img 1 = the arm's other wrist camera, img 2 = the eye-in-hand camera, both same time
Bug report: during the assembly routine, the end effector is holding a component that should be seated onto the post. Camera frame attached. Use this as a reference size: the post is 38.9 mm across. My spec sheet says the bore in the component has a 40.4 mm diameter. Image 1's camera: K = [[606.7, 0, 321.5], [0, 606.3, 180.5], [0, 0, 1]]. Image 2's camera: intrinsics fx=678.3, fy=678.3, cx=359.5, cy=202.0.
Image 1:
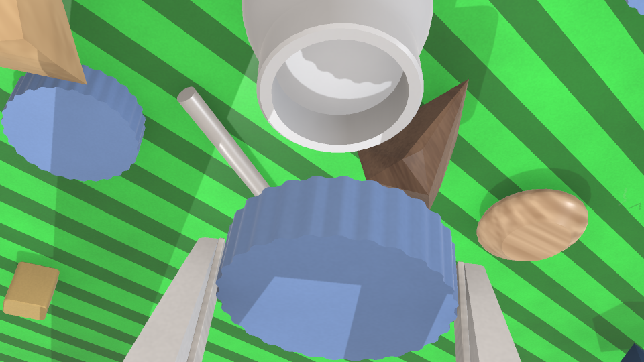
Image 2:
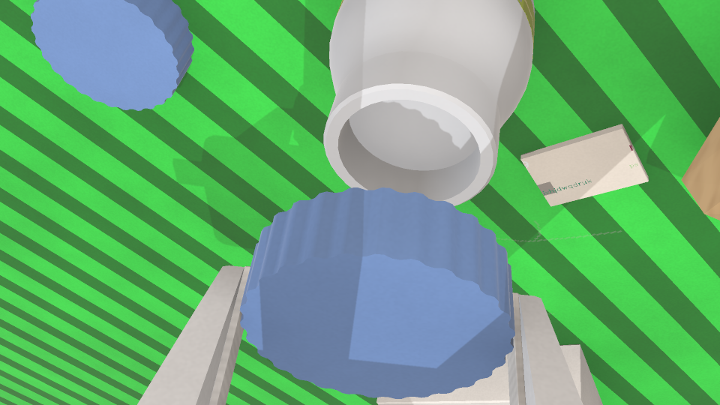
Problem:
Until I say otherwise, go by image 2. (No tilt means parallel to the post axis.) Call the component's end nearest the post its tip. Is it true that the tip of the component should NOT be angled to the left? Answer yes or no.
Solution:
yes
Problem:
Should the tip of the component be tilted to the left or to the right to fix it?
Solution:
The tip should be tilted to the right.
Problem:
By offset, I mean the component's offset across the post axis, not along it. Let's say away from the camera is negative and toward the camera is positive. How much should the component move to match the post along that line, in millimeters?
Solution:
-7.8 mm
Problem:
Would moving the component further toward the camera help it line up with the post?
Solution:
No
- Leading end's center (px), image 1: (340, 250)
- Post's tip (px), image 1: (339, 96)
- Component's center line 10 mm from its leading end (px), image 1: (336, 294)
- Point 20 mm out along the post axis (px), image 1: (341, 158)
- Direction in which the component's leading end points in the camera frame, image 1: [0.10, -0.75, 0.66]
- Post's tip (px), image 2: (408, 155)
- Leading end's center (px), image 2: (381, 273)
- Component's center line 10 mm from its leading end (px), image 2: (376, 322)
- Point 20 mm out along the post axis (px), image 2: (393, 223)
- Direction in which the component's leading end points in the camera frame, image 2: [0.10, -0.75, 0.66]
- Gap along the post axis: 38.1 mm
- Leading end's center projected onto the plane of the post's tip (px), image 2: (412, 130)
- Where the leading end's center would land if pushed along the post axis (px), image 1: (337, 121)
